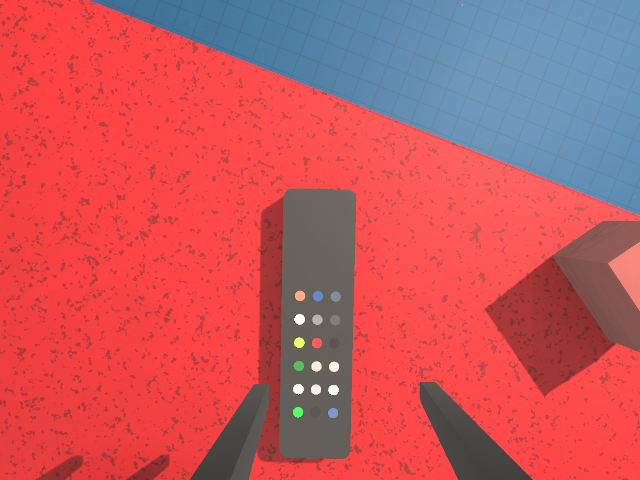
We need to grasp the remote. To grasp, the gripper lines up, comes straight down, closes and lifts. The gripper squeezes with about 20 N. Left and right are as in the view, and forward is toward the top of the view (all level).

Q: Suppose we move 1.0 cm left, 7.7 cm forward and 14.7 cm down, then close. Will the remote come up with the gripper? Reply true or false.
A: true

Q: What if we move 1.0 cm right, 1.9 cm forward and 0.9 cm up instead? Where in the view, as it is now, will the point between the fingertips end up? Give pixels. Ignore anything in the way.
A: (377, 346)

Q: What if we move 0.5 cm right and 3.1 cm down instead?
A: (353, 361)

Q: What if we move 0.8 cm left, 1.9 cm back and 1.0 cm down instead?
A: (320, 430)

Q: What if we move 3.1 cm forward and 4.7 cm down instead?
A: (339, 284)

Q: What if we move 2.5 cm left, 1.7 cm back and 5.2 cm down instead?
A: (285, 383)

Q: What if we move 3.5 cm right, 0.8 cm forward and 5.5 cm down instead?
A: (410, 330)

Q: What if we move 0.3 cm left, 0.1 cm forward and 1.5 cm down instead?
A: (335, 373)

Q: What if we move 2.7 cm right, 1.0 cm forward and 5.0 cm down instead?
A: (396, 326)
